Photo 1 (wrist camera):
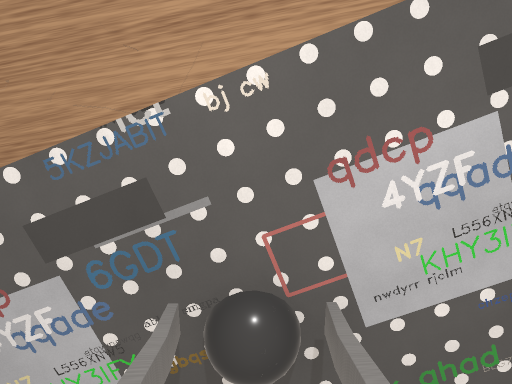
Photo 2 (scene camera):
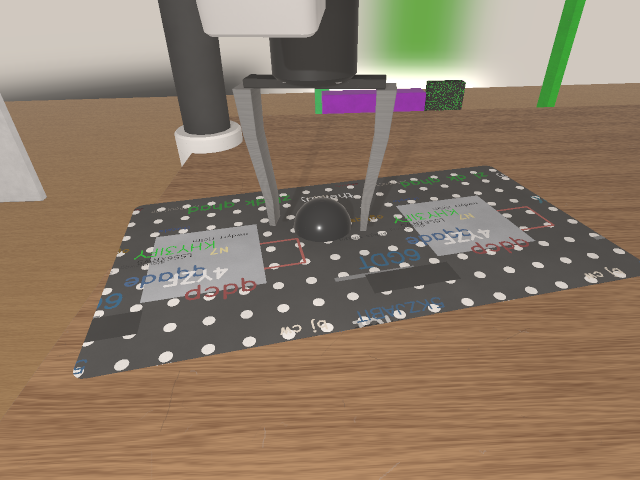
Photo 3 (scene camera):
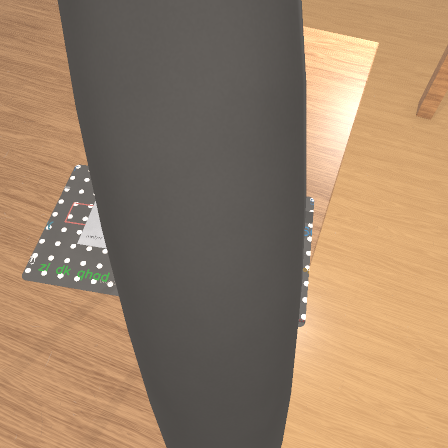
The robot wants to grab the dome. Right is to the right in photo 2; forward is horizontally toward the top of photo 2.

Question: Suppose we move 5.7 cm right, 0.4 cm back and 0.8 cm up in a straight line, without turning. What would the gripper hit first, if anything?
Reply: The dome
